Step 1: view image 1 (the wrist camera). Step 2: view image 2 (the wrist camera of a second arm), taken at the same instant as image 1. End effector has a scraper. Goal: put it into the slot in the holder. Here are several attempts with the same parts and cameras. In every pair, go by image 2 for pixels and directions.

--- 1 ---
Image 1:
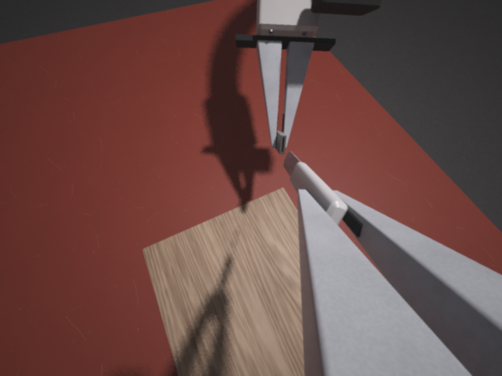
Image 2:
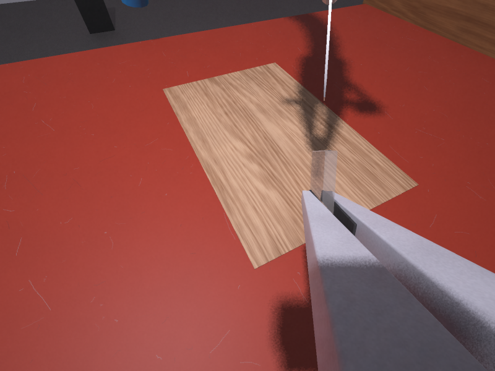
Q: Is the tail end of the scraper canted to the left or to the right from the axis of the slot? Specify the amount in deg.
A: right, 0.3 degrees
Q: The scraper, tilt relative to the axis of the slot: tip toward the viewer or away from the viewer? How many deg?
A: away, 0.1 degrees
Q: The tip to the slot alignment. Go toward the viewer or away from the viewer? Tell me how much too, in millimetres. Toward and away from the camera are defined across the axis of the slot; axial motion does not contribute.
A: toward, 6.5 mm
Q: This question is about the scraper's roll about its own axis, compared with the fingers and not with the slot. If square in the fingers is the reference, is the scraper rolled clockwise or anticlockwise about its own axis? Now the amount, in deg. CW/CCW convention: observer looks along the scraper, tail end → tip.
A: clockwise, 19.3 degrees
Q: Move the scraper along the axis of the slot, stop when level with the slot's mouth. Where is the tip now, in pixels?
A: (321, 151)

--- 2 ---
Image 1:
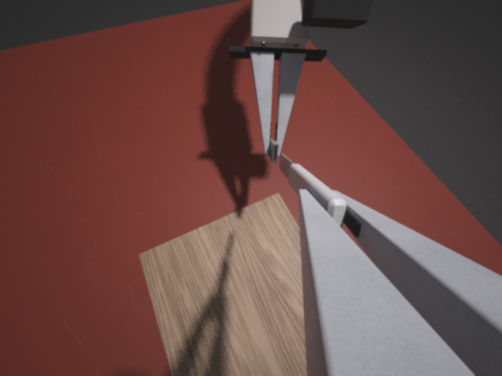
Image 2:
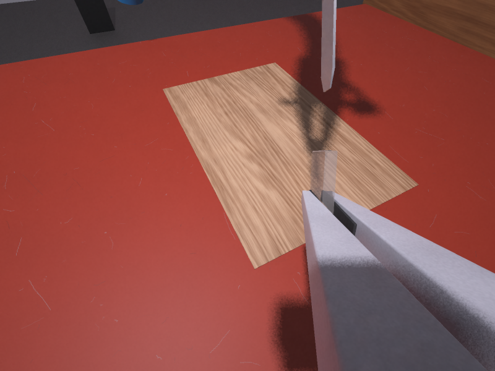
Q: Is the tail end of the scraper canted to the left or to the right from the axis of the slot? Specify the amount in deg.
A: left, 2.2 degrees
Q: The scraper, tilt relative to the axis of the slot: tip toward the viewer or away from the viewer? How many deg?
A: away, 2.7 degrees
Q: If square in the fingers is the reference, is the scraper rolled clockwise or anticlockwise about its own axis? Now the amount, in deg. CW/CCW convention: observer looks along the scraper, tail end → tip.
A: 0.0 degrees
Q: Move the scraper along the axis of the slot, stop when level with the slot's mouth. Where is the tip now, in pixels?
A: (323, 150)

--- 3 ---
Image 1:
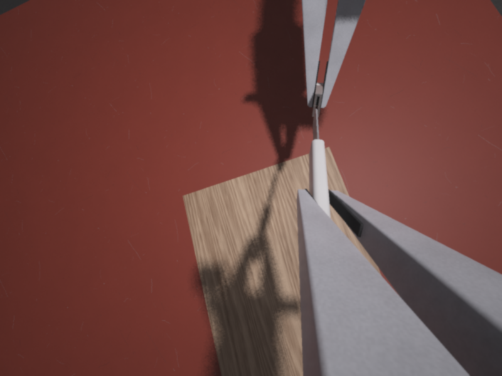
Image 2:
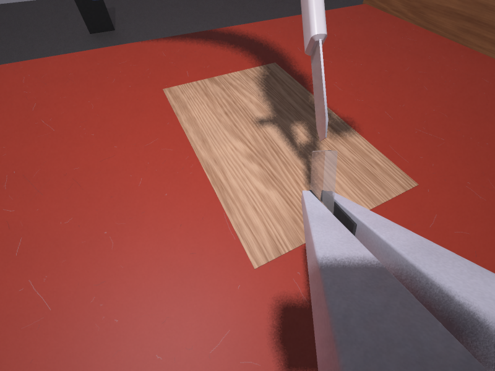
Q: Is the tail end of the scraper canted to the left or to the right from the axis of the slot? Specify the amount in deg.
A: left, 7.6 degrees
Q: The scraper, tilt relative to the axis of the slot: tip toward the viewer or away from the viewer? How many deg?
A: toward, 7.3 degrees
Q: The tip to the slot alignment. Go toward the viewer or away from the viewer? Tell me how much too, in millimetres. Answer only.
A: toward, 4.4 mm
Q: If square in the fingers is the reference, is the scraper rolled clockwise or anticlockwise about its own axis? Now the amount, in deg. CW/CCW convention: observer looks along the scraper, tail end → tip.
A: anticlockwise, 4.5 degrees
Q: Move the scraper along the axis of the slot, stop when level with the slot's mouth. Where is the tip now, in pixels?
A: (322, 150)

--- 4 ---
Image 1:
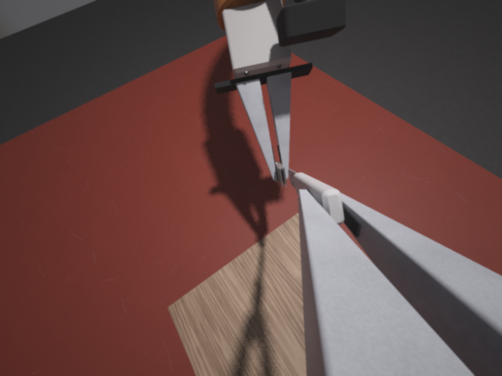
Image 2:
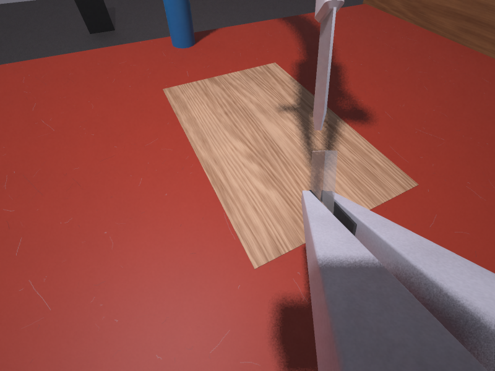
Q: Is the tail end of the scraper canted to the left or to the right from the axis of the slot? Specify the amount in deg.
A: right, 1.9 degrees
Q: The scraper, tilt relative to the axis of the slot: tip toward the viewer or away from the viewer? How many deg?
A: away, 5.4 degrees
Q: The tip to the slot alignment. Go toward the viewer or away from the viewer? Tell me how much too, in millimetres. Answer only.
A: away, 4.6 mm
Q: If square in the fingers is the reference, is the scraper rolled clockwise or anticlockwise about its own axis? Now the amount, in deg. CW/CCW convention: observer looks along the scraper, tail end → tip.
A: anticlockwise, 13.6 degrees
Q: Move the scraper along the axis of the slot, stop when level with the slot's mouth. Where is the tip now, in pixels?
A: (316, 150)

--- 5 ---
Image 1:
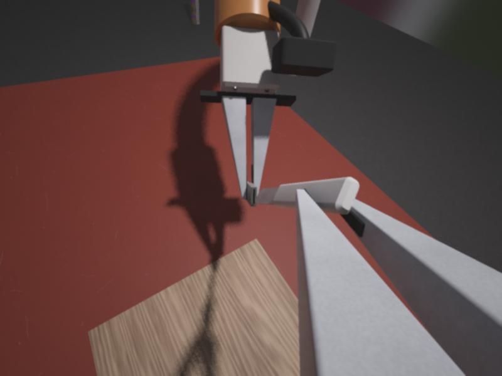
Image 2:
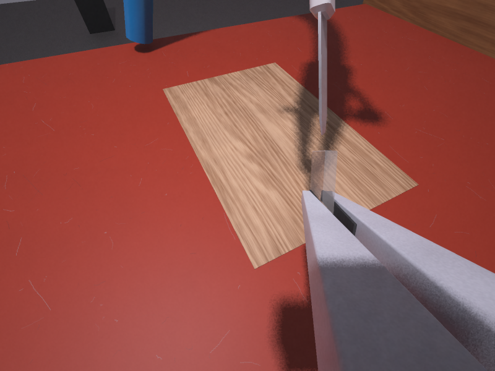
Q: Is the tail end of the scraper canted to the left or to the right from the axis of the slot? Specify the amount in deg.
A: left, 3.5 degrees
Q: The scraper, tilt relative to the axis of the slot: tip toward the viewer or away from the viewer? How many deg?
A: away, 13.6 degrees
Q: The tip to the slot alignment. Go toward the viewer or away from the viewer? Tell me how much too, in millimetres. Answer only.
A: away, 2.8 mm
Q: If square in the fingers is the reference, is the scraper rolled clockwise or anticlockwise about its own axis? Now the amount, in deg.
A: clockwise, 25.9 degrees
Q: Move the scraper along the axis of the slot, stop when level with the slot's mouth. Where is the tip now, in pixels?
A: (322, 150)
